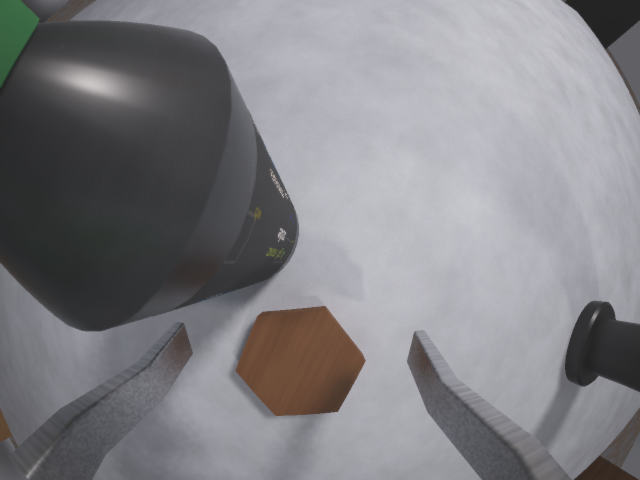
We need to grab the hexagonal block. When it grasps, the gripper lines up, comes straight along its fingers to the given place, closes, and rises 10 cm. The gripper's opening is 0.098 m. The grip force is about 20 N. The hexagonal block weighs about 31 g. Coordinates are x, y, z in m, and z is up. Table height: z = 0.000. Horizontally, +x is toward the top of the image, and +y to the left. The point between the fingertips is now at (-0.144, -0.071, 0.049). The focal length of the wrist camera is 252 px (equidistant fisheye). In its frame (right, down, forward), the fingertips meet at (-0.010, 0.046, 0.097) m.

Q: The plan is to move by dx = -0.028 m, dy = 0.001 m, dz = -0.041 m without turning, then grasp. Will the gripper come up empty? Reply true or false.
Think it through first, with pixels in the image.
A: Open fingertips: (223, 363) and (383, 369)
Their height above the table: 0.008 m
Way in: clear.
The fingers overlap it by 0.009 m from their tips.
Width at the pads: 0.075 m
Once gripped, the pads press on it about 10° from head-on.
Weight: about 31 g
Center of mass: (299, 364)
The pads can hold that.
Answer: false

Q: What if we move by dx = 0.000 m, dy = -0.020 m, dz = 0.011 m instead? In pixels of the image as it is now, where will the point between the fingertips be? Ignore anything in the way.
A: (347, 360)

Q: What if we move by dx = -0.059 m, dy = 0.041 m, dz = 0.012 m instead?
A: (212, 457)
